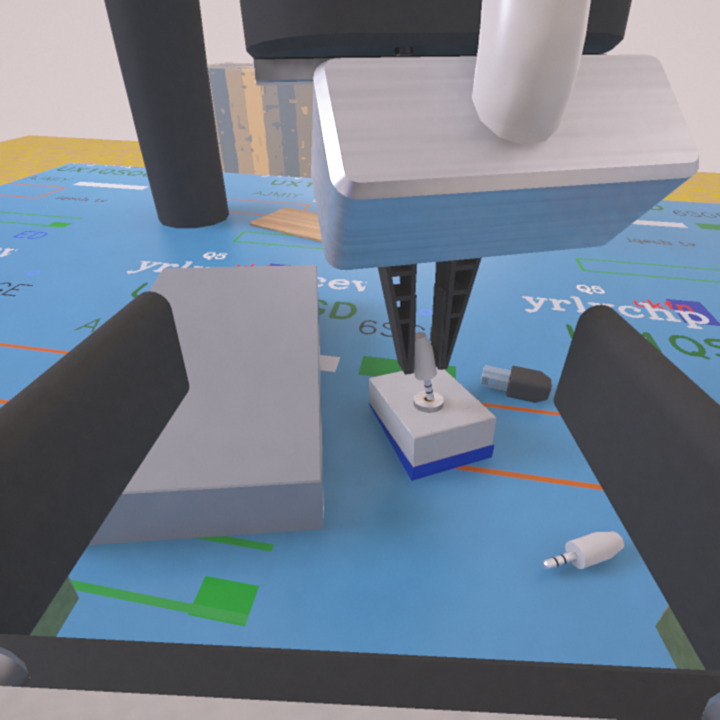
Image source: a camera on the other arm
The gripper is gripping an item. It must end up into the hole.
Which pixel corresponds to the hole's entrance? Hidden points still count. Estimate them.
(428, 399)
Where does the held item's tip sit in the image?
(430, 398)
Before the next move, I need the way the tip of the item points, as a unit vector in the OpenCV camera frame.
[0.24, 0.83, 0.50]
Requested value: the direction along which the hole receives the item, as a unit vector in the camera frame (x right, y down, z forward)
[0.03, 0.87, 0.49]
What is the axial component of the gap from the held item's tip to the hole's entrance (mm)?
2
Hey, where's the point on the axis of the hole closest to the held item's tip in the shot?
(428, 395)
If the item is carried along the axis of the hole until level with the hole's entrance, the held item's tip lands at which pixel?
(430, 402)
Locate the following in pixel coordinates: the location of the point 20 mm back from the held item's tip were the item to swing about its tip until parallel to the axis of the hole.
(432, 361)
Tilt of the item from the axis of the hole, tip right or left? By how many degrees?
12° right
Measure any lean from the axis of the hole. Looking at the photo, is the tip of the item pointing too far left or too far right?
It's pointing too far right.
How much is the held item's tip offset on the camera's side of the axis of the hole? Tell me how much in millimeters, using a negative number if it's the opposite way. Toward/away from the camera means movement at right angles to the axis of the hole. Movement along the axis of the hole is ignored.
+3
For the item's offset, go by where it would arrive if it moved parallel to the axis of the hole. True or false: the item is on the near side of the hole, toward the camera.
True
